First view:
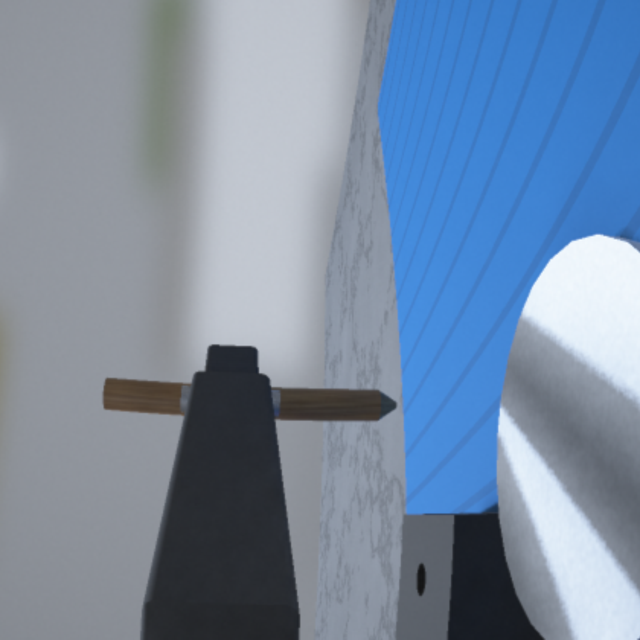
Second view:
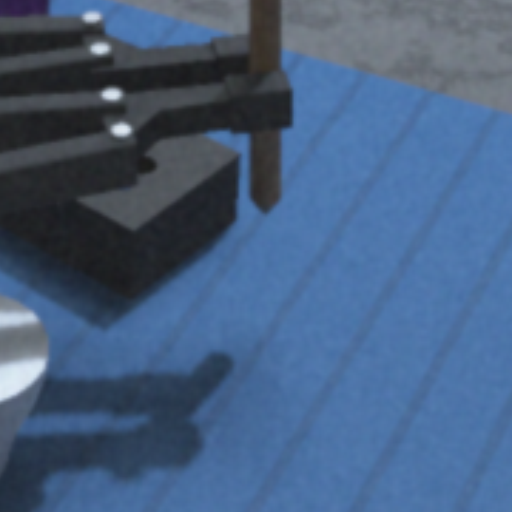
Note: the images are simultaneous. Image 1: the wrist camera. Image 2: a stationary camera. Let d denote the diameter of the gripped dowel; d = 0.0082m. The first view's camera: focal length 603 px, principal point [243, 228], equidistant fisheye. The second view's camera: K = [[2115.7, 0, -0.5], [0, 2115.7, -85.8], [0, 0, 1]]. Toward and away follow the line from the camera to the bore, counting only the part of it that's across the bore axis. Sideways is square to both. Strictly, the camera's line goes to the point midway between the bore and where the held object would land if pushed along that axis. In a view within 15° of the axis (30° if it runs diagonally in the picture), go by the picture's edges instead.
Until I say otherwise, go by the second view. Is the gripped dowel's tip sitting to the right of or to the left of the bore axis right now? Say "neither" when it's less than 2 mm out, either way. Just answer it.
Right

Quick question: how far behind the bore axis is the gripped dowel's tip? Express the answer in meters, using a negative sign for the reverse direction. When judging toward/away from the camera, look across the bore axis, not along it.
-0.0298

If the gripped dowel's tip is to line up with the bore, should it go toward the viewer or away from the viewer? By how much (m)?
0.0298 m away

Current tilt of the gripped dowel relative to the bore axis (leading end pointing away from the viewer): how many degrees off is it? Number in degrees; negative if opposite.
0.8

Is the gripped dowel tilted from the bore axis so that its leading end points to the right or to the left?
Right
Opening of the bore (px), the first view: [421, 579]
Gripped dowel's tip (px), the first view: [395, 405]
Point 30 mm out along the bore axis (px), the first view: [301, 578]
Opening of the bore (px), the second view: [141, 164]
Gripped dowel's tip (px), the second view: [265, 212]
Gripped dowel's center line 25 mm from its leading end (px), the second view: [265, 134]
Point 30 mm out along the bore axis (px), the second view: [145, 74]
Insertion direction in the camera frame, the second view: [0.00, 0.87, 0.49]
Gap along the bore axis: 0.0092 m
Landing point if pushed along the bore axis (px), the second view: [263, 240]
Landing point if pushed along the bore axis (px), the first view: [431, 406]
